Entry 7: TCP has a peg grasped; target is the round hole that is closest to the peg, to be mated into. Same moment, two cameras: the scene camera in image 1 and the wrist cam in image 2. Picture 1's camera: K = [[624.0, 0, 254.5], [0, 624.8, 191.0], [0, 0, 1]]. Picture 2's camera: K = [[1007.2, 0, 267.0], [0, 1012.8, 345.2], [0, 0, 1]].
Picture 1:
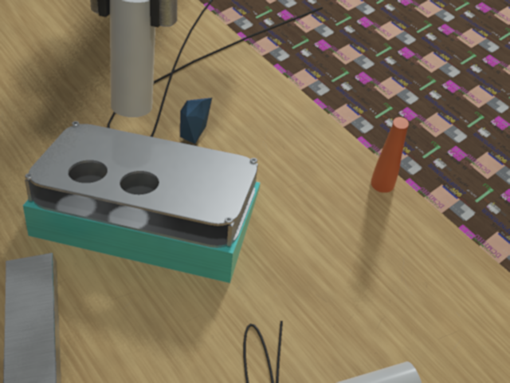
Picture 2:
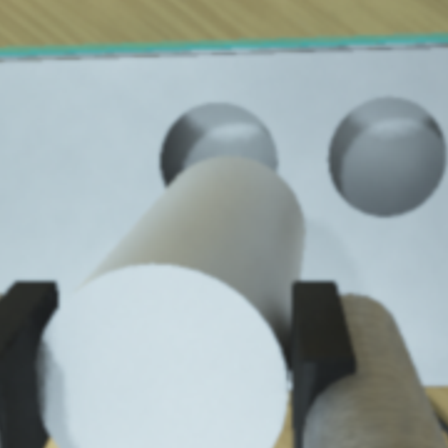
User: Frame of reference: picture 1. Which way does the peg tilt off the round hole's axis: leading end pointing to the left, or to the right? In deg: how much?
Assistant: 3° left

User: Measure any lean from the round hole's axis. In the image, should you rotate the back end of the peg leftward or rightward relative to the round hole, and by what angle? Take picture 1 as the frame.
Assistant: Leftward, 3°

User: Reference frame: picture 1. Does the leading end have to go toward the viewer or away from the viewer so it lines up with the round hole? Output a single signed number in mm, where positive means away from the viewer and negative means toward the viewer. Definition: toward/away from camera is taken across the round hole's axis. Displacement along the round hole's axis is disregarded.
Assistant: -5.7

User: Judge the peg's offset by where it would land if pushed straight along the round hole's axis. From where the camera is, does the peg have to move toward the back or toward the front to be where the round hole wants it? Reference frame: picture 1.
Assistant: front

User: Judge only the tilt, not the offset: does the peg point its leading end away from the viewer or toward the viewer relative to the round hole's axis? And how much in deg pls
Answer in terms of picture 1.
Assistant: 1° away
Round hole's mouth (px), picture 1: (139,182)
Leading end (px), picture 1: (131,106)
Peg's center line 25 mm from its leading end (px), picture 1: (132,75)
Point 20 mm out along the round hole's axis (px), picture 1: (138,162)
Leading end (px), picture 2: (230,232)
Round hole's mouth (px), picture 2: (218,163)
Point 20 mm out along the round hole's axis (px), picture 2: (214,175)
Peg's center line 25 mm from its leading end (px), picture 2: (216,262)
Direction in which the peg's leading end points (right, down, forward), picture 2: [0.06, -0.32, 0.95]
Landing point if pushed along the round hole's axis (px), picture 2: (239,178)
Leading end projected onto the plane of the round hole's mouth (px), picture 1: (135,178)
